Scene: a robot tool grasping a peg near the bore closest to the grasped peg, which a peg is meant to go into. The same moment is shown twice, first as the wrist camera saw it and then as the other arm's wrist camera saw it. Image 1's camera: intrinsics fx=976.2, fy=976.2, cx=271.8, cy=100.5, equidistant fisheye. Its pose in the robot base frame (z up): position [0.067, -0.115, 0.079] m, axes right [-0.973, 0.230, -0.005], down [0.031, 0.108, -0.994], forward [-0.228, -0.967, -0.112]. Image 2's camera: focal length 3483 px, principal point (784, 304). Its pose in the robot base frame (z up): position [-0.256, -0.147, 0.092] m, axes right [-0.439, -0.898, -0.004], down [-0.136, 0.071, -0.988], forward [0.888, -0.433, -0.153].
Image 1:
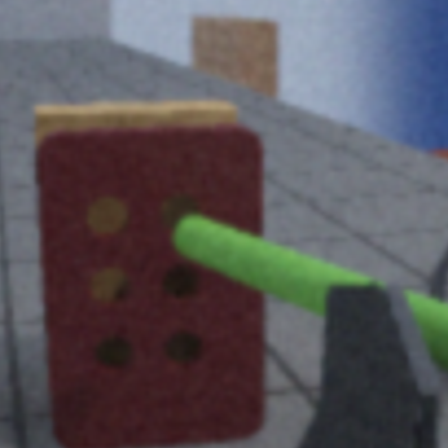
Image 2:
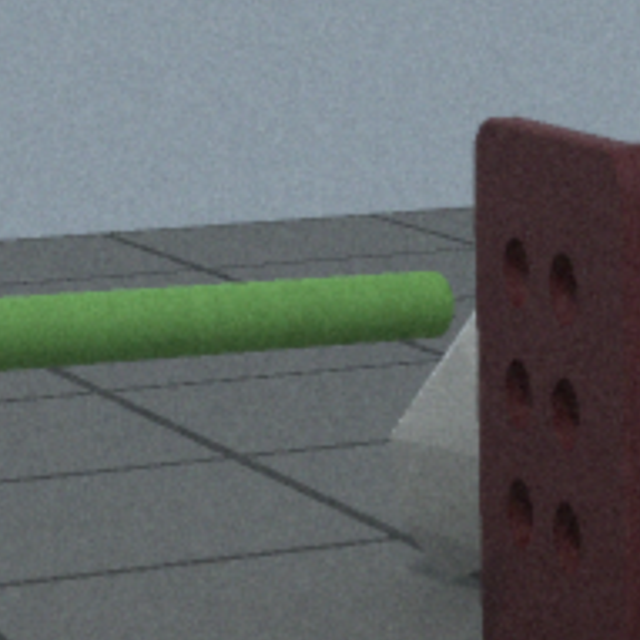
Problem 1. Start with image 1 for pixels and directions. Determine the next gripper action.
Tilt the peg's rear end 16° left and 3° down in the image, pivoting on its leading end. Shift the peg 1 mm up in the image. Then push it straight in.
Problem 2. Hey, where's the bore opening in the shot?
(180, 214)
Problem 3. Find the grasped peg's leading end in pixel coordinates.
(192, 236)
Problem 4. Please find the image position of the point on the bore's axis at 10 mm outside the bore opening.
(189, 228)
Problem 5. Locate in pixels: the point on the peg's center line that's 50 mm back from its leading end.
(381, 312)
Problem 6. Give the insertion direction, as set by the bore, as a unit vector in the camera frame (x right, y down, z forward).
[-0.23, -0.11, 0.97]
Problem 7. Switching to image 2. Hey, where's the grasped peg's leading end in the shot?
(437, 304)
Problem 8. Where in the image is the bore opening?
(563, 288)
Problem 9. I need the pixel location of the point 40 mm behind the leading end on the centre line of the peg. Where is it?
(56, 330)
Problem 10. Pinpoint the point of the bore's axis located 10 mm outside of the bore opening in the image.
(464, 296)
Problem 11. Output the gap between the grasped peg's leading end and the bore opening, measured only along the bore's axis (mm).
13 mm
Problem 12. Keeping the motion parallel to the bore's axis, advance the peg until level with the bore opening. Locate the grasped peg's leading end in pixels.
(563, 294)
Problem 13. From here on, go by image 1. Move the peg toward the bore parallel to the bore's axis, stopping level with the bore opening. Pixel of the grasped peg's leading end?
(180, 217)
